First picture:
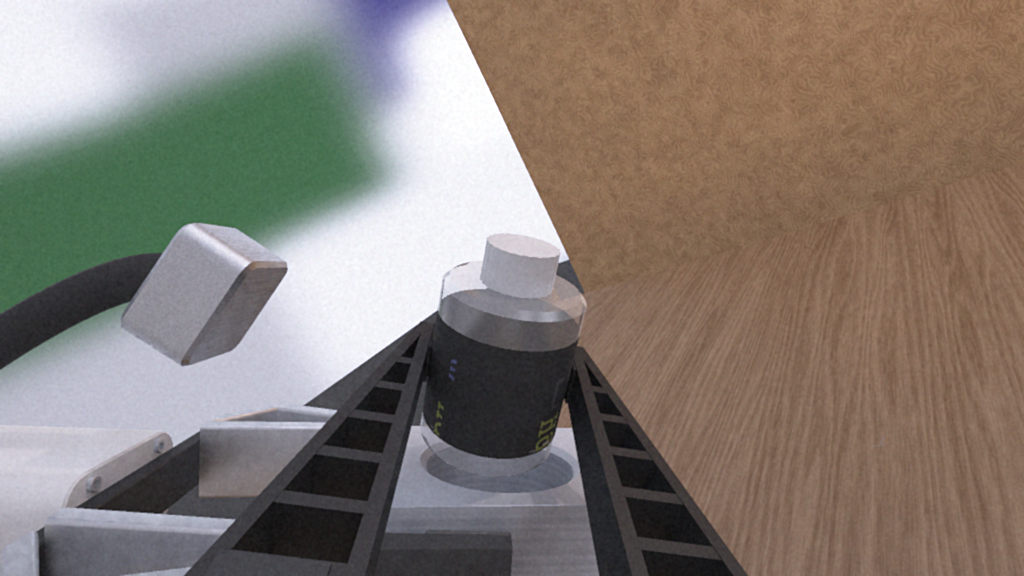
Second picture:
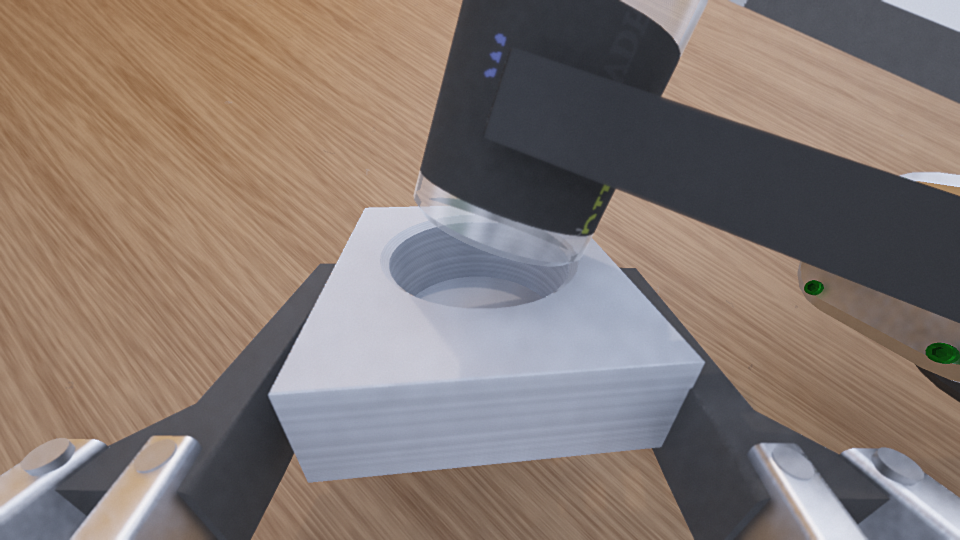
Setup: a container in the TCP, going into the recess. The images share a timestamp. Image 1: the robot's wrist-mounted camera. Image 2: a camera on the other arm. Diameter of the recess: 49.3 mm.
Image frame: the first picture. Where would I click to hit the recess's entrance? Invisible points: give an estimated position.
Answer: (500,460)
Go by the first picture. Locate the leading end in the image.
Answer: (485,436)
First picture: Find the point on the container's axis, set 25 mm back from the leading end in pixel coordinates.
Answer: (499,369)
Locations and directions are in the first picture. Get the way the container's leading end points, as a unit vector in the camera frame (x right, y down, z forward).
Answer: [-0.18, 0.92, 0.35]
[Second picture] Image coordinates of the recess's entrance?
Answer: (479,250)
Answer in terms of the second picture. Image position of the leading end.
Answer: (497,227)
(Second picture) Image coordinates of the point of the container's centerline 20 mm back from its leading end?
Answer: (526,146)
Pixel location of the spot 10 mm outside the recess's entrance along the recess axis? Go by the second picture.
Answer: (479,216)
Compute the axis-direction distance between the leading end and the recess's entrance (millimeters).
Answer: 9.2 mm
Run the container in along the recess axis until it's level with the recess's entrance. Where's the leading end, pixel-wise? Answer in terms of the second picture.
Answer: (495,259)
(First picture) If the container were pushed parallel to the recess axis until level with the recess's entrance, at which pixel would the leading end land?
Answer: (484,464)
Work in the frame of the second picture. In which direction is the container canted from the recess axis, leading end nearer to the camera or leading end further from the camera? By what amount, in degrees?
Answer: nearer, 7°
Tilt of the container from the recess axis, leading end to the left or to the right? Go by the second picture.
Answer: left
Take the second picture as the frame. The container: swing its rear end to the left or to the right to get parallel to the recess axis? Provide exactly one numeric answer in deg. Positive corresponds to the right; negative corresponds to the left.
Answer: -17
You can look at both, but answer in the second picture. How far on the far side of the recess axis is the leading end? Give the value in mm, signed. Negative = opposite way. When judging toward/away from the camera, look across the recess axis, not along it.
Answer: -5.3
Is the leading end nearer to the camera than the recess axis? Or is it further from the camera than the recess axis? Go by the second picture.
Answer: nearer
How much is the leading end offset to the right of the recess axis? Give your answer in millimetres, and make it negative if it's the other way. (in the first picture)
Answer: -5.3
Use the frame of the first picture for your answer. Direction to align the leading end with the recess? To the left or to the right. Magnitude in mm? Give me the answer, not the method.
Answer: right, 5.3 mm
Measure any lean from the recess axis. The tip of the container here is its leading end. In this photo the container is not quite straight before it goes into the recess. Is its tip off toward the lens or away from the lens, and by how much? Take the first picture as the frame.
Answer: Away from the lens, 18°
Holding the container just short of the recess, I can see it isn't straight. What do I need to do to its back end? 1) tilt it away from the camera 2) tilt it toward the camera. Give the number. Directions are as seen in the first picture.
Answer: 1
